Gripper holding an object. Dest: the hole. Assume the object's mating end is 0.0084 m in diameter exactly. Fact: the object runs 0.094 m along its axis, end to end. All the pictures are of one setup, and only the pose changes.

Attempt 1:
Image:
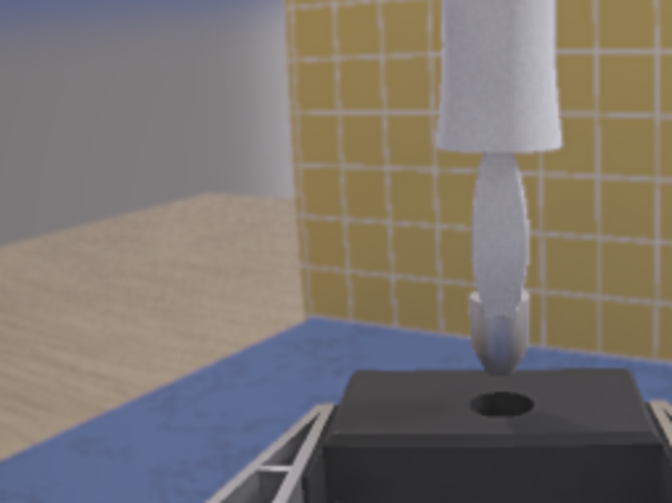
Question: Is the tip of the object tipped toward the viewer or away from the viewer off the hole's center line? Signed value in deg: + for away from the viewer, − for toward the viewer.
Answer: 0
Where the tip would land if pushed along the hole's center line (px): (500, 403)

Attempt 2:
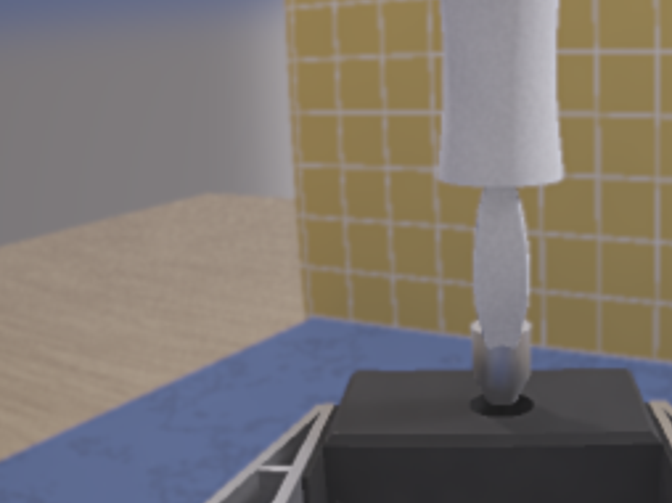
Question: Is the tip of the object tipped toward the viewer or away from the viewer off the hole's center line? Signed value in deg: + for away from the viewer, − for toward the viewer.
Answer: 0
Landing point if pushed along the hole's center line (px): (501, 404)

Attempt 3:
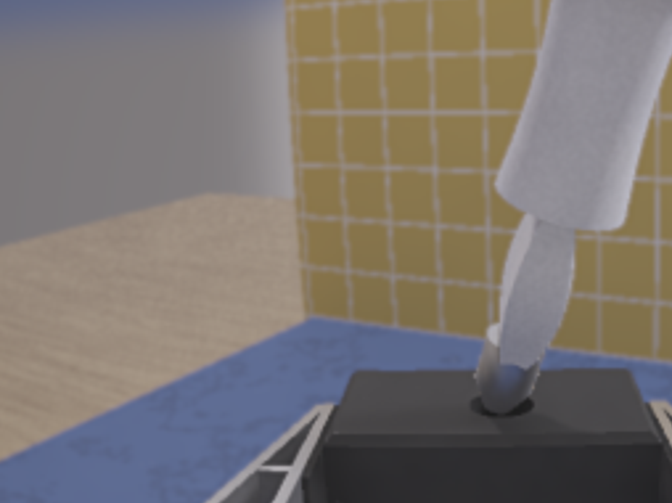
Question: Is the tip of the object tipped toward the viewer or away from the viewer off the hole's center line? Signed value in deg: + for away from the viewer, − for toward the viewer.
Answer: +12
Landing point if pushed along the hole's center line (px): (496, 410)
